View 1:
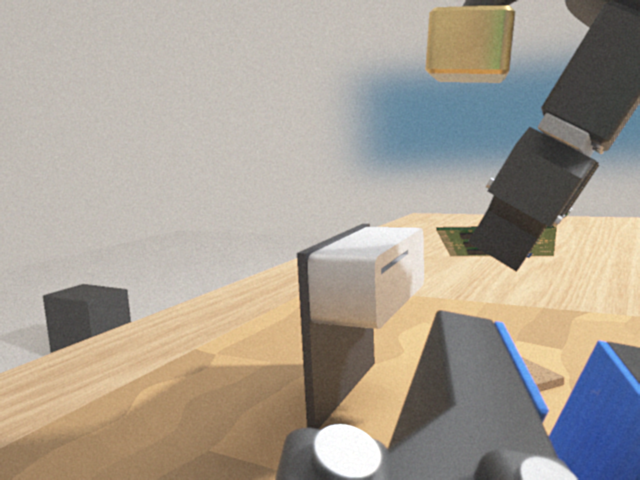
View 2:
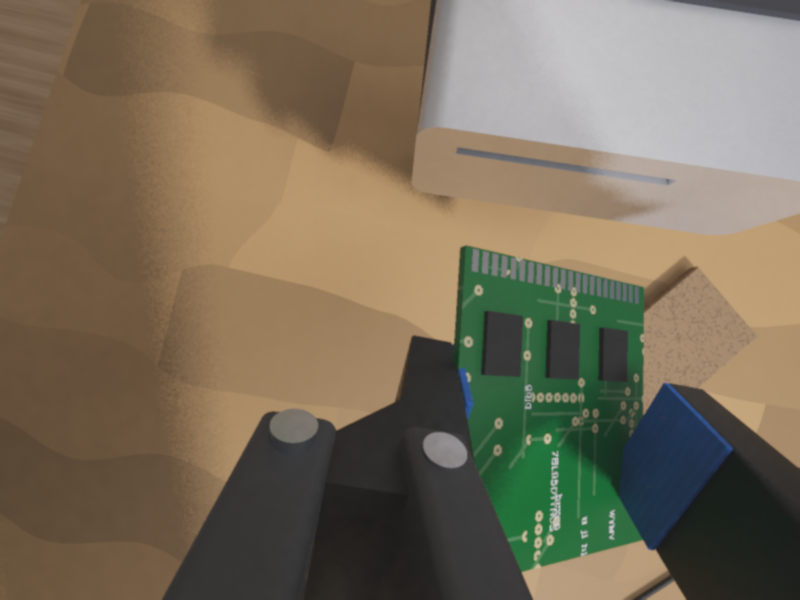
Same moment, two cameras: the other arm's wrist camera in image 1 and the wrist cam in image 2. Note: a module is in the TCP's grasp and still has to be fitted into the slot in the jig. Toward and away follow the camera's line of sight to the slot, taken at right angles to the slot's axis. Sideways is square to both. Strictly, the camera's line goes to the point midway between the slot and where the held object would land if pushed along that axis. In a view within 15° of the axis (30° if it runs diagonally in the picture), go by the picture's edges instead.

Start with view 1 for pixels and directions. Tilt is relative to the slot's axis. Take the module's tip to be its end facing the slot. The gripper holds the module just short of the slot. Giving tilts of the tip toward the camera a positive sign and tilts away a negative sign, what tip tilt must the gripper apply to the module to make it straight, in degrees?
-3°

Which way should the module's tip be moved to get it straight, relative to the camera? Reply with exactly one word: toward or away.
away

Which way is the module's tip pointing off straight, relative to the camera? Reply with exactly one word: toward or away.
toward

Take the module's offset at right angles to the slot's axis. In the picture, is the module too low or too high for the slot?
It's too high in the picture.

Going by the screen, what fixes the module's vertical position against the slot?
Bring it lower

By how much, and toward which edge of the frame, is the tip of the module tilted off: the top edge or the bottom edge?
2° toward the bottom edge

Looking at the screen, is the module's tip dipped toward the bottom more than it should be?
Yes

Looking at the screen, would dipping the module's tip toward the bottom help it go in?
No

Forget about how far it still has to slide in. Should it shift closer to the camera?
No

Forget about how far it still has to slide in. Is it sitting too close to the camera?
Yes

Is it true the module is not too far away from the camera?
Yes
